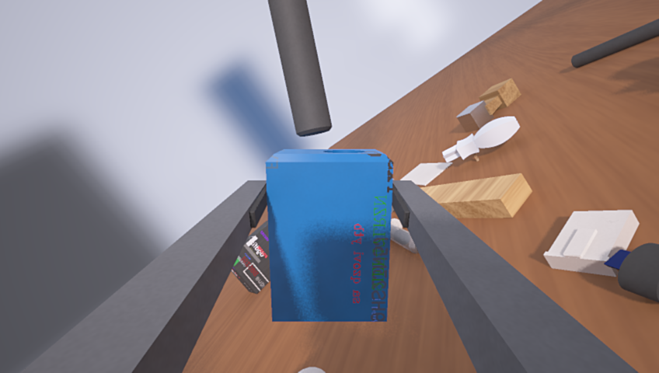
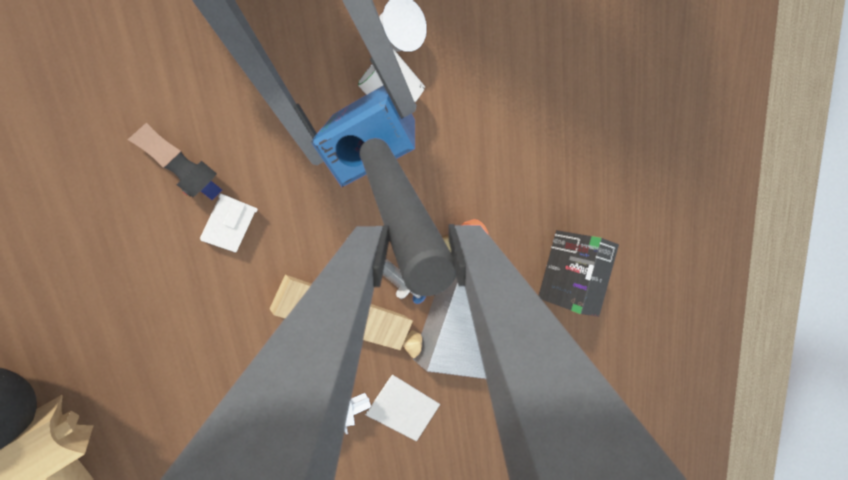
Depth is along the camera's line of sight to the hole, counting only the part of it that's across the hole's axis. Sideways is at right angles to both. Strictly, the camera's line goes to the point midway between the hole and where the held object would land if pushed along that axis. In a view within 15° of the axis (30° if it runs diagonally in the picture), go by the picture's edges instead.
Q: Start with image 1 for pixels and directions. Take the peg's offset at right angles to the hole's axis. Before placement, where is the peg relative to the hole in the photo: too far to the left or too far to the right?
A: It's too far to the left.

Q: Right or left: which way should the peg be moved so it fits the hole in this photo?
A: right

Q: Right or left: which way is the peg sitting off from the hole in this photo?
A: left

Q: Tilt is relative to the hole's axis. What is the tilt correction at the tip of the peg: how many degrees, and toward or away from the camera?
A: 6° away from the camera

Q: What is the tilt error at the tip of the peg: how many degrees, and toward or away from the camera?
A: 6° toward the camera

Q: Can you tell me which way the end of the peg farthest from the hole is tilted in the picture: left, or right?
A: Left

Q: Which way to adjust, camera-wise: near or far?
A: Near.

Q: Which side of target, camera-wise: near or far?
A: Far.

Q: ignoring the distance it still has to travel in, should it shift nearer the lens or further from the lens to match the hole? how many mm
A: nearer the lens, 4 mm
